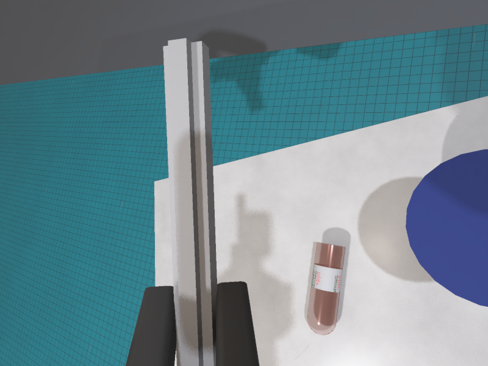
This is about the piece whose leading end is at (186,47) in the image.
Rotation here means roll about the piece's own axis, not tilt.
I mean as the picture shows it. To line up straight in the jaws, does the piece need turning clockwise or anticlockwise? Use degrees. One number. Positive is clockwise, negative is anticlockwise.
16
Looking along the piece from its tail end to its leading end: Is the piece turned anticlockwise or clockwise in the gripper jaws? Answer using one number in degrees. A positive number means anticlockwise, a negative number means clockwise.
16
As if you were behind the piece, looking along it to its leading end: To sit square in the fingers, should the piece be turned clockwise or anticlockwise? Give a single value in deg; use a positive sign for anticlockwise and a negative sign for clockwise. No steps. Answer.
-16
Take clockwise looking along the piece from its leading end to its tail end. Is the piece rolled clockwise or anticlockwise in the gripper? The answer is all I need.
Clockwise
